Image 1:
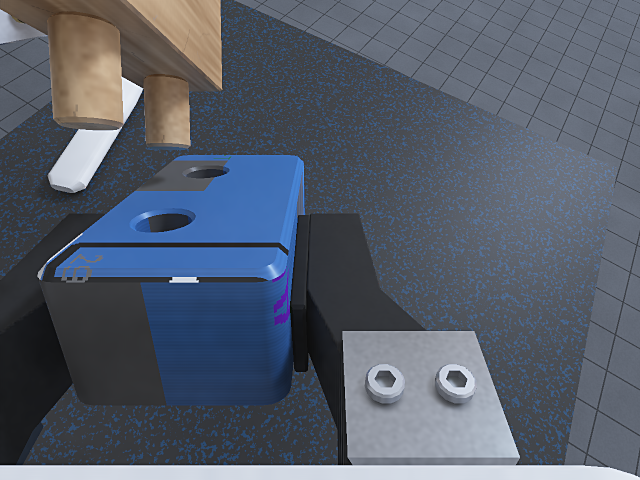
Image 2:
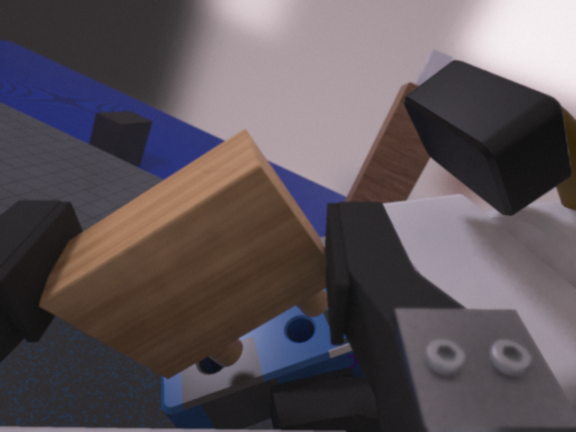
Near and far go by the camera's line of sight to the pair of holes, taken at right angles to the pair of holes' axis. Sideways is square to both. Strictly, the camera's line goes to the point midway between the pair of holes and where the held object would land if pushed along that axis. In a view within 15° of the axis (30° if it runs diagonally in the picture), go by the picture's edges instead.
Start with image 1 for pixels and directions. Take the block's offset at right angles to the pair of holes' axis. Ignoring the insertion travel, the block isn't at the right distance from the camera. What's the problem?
It's too close to the camera.
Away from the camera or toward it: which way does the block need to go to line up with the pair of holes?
away
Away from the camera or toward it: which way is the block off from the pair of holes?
toward
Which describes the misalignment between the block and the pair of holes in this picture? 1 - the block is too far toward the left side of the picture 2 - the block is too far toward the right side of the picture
1
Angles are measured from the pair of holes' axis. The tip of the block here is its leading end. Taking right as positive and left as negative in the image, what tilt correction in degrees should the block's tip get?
7°
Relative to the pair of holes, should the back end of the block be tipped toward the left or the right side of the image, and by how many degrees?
Toward the left side, 7 degrees
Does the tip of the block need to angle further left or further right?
Further right
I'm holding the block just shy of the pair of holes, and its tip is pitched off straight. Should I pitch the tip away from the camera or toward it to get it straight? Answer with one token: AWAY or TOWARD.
AWAY
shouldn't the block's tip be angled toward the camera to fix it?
no
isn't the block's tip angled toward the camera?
yes
